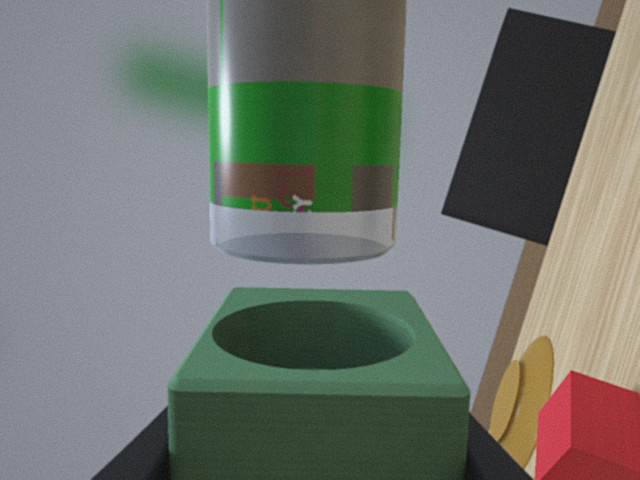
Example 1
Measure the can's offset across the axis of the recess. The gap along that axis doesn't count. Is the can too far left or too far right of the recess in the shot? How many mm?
Left, 3.5 mm
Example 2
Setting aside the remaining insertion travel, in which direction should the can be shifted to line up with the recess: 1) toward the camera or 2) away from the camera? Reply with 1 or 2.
1
